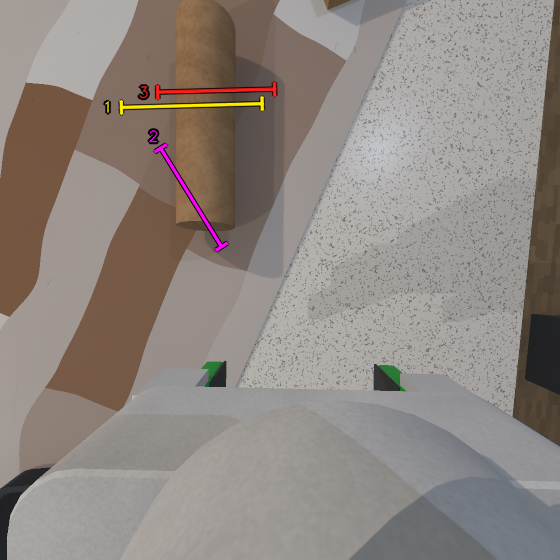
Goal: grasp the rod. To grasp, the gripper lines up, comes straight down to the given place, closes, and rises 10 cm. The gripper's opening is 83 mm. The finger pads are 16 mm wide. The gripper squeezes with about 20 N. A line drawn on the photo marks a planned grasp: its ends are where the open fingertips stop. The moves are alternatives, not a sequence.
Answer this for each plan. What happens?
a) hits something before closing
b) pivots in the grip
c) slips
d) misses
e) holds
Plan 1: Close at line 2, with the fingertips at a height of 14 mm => c
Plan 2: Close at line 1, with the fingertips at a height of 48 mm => d
